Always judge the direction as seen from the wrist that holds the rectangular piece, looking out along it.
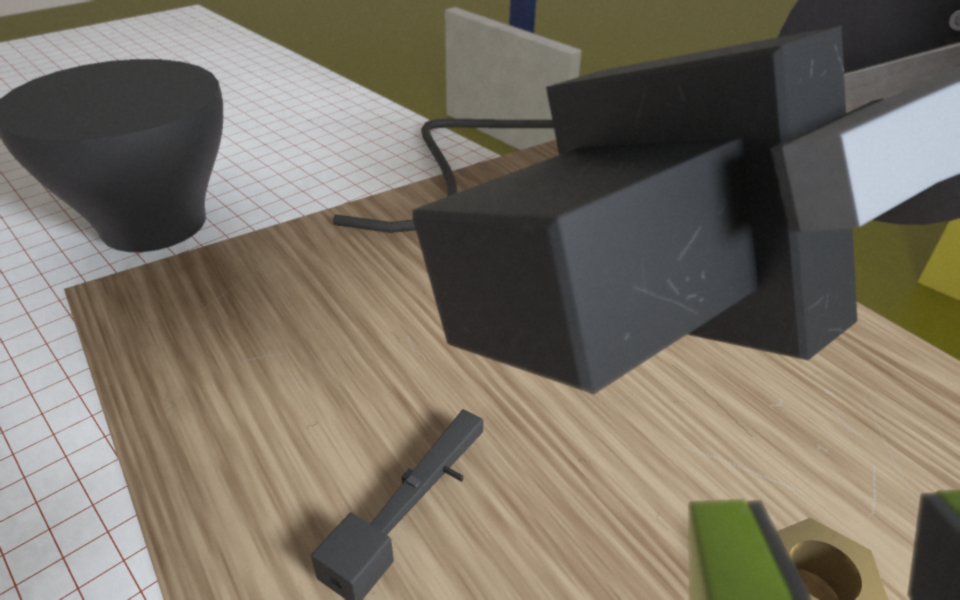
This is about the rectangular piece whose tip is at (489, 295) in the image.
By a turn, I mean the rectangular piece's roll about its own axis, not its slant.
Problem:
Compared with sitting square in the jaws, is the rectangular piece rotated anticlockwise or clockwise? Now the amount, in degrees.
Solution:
Anticlockwise, 8°
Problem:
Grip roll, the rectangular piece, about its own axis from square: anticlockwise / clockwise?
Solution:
Anticlockwise
